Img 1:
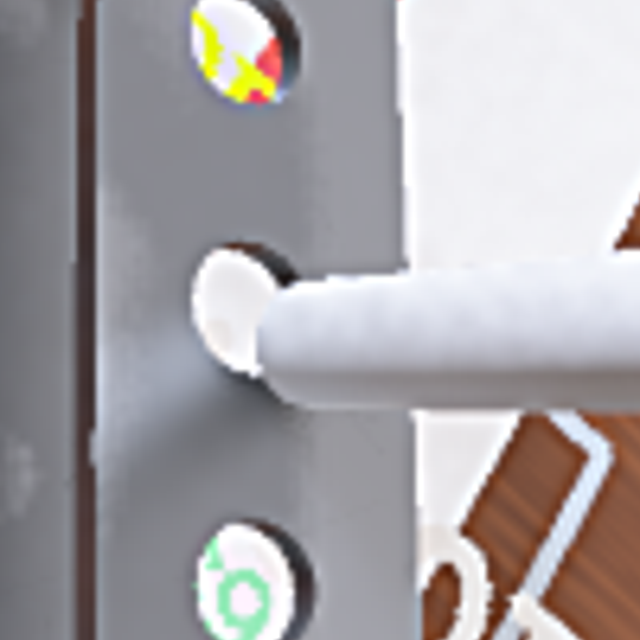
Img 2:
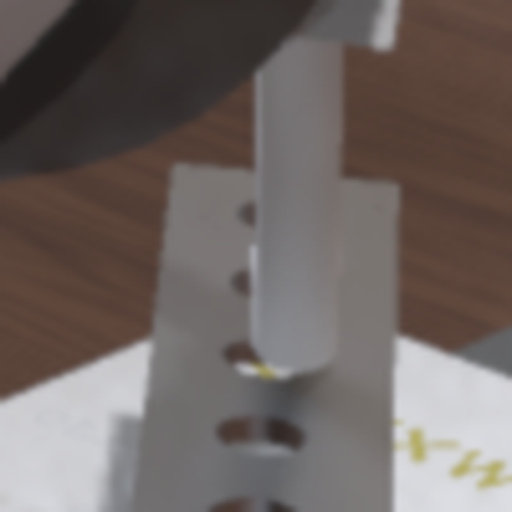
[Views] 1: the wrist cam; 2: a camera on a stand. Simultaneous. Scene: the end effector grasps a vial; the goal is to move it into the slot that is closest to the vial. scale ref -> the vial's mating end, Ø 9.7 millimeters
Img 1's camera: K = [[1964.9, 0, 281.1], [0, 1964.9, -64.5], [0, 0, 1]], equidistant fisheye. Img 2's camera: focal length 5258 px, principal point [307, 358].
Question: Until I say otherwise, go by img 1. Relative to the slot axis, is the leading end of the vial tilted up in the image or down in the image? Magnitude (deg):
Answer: 8 degrees up
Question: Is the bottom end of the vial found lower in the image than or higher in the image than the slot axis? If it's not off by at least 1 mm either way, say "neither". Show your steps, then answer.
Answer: Leading end at [305, 345], slot at [252, 307]
Gap along the axis ≈ 2.4 mm
Pushed straight in, it lands at [288, 350]
Its miss has a component of 53.0 px down in the image
Scale that way ≈ 12.88 px/mm
Offset = 53.0 / 12.88 = 4.1 mm
Answer: Lower
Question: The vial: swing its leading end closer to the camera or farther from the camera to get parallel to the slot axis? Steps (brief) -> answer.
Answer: Leading end at [305, 345]
30 mm back along its center line: [532, 336]
If it were straight, that would be at [557, 260]
The difference has a component of 44.2 px closer to the camera
At about 11.67 px/mm, that's 44.2 / 11.67 = 3.8 mm
Its rear end leans asin(3.8 / 30) = 7° that way, so its leading end points farther from the camera
Answer: Closer
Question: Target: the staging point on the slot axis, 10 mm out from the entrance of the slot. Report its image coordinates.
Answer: [323, 280]
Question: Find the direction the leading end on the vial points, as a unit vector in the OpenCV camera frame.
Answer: [-0.47, 0.20, 0.86]
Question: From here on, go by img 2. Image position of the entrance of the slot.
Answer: [266, 357]
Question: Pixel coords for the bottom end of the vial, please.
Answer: [295, 351]
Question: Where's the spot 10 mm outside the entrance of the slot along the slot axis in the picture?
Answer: [274, 278]
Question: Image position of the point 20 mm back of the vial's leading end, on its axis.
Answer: [297, 204]
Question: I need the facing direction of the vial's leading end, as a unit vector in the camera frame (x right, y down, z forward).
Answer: [-0.01, 0.83, 0.55]
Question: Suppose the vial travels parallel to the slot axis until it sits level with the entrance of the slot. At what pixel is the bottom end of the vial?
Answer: [293, 370]
